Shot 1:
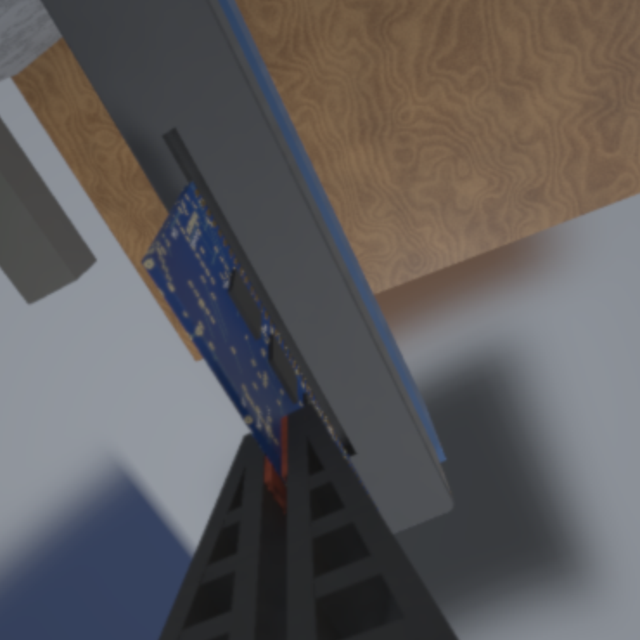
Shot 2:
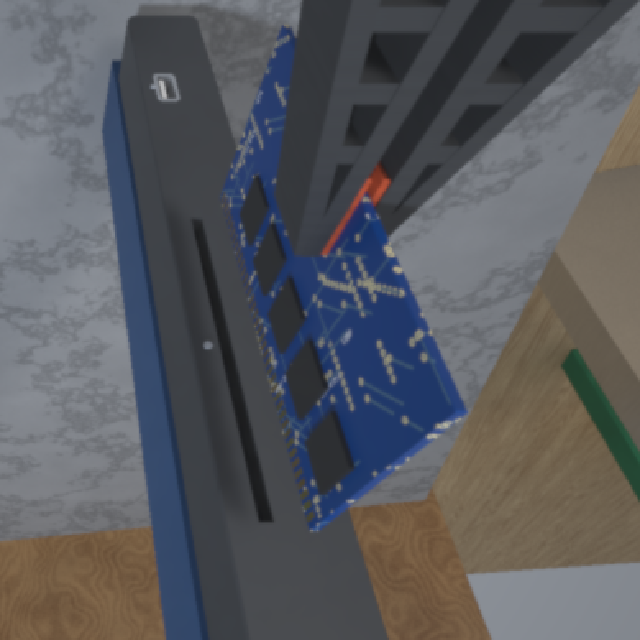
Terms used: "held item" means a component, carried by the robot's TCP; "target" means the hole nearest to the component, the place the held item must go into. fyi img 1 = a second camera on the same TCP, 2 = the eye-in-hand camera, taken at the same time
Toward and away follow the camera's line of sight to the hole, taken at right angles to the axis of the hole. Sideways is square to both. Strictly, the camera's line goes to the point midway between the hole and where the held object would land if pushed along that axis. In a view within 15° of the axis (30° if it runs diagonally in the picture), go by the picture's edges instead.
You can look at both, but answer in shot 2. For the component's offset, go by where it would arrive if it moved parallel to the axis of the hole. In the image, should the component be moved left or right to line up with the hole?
Left
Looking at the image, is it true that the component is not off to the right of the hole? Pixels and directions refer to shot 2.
No
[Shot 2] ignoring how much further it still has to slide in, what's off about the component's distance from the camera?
it's too close
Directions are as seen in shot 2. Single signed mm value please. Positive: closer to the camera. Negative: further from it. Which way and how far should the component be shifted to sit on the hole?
-5.3
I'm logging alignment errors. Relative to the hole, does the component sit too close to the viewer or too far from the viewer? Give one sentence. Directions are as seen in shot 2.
It sits too close to the viewer.
